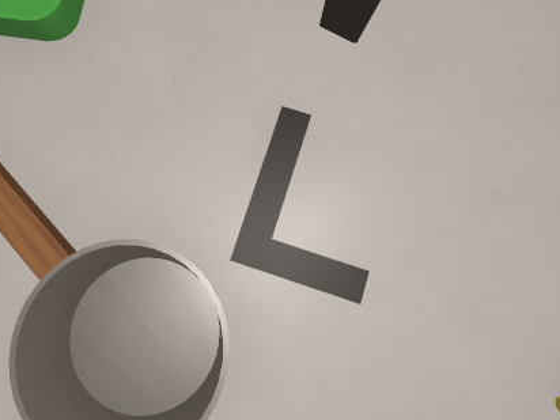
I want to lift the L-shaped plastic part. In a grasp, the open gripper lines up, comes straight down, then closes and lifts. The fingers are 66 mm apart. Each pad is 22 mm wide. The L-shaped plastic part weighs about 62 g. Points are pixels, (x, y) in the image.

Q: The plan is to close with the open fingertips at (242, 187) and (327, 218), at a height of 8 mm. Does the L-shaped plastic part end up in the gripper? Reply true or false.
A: true
